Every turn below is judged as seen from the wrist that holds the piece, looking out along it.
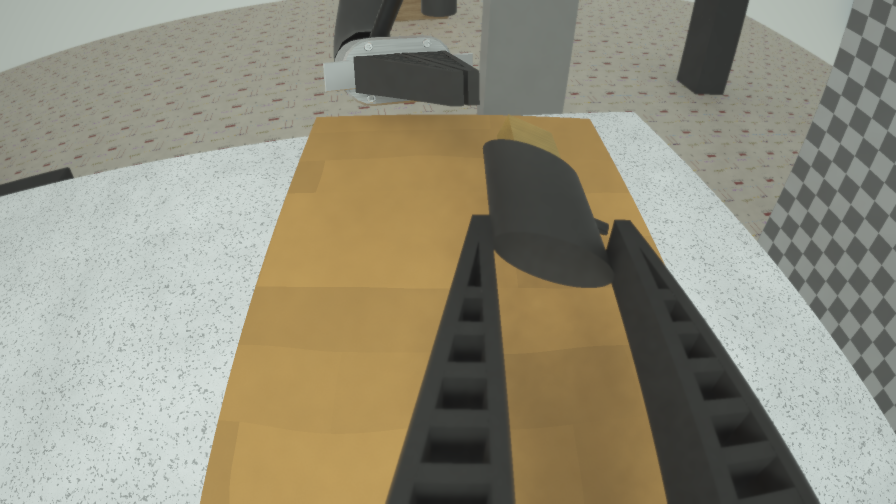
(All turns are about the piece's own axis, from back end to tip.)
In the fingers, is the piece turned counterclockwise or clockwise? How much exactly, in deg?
Clockwise, 21 deg
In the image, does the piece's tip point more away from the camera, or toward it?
Away
